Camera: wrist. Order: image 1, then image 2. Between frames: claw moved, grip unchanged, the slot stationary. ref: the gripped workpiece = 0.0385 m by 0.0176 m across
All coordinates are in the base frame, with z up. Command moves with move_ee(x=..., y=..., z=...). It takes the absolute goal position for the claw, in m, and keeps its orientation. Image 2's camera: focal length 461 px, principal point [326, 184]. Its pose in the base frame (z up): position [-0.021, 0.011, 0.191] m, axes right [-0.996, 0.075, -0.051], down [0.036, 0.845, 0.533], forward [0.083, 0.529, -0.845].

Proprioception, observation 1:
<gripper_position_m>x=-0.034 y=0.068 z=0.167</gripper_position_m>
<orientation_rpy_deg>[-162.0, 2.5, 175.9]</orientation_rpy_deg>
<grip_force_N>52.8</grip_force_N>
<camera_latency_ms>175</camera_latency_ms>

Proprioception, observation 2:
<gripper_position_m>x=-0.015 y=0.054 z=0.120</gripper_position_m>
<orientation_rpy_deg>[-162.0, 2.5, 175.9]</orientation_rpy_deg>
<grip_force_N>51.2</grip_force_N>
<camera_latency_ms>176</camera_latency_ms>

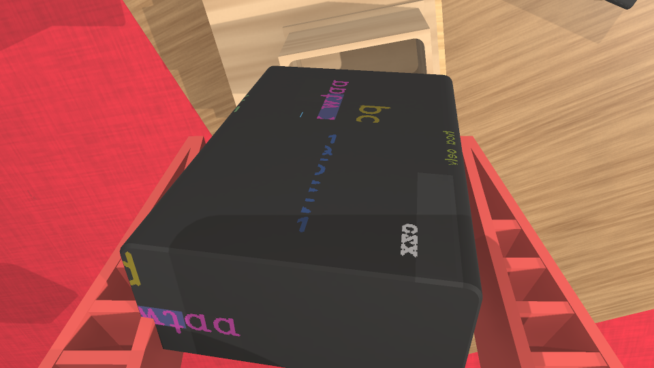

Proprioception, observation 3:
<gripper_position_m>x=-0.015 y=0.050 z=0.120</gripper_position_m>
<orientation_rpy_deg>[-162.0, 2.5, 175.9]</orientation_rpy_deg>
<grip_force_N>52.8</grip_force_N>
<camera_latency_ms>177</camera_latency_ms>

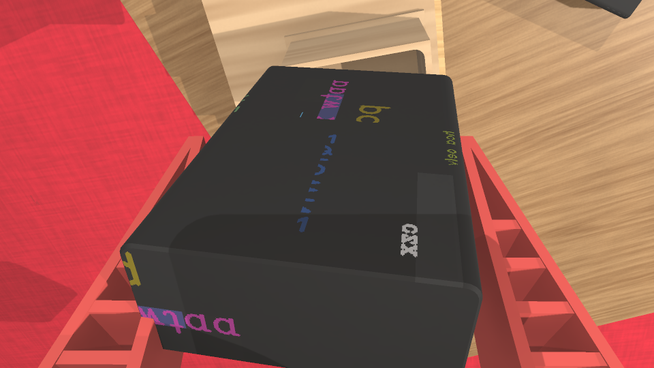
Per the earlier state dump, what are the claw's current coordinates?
x=-0.015 y=0.050 z=0.120
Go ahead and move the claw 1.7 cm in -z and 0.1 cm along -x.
move_ee(x=-0.016, y=0.050, z=0.103)
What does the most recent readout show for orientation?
[-162.0, 2.5, 175.9]
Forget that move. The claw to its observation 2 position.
move_ee(x=-0.015, y=0.054, z=0.120)
